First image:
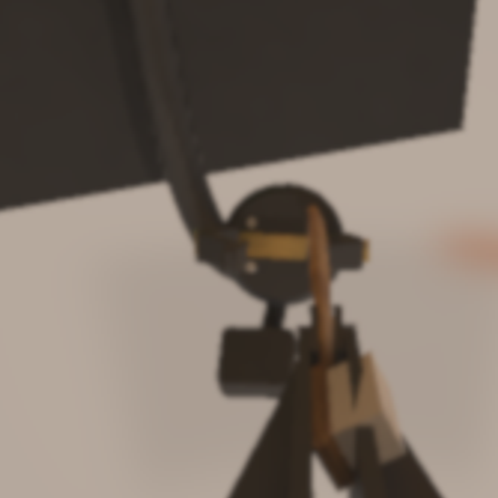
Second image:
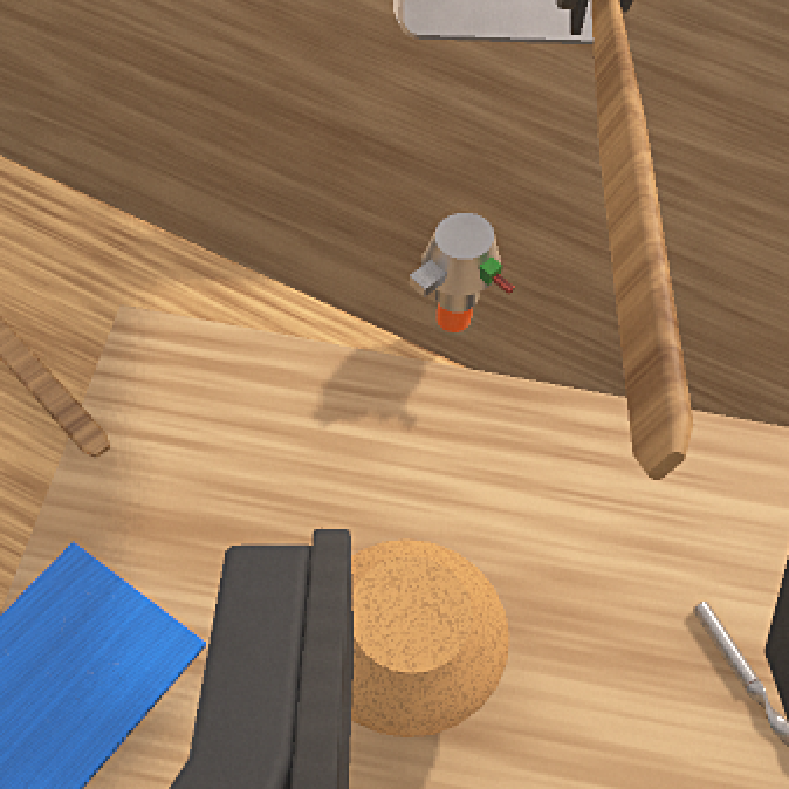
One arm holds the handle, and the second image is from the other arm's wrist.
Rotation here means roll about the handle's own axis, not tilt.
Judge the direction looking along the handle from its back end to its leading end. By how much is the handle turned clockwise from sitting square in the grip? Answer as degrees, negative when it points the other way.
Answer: -26
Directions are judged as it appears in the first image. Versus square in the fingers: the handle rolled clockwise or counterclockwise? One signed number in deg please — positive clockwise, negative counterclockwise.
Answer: -26
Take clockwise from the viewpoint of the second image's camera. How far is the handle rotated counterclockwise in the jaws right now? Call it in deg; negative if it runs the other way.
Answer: -26
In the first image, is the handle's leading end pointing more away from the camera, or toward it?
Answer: away
